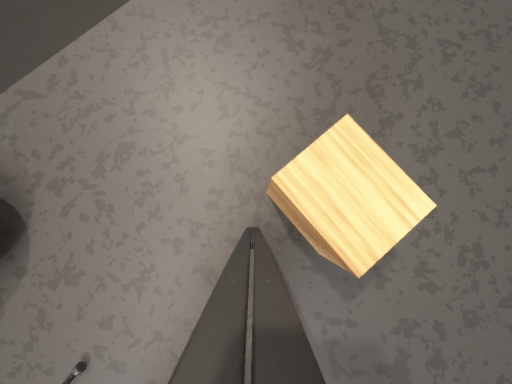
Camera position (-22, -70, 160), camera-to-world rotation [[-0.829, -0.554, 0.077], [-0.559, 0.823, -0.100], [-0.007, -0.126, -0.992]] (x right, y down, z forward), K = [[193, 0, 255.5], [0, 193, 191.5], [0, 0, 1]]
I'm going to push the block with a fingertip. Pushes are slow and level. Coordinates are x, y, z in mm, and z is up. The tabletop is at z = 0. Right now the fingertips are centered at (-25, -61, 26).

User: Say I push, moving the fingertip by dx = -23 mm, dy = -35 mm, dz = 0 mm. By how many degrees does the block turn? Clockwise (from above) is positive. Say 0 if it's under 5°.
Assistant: 0

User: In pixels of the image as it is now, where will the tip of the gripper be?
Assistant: (309, 206)

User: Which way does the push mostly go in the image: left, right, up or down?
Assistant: right

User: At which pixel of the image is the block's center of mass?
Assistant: (330, 197)

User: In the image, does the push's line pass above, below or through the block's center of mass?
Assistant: Through it

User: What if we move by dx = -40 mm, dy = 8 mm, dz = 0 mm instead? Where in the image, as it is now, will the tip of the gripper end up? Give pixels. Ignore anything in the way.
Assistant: (295, 274)

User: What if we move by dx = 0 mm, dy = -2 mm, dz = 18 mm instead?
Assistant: (254, 229)

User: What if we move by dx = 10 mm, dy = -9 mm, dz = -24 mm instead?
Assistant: (249, 211)
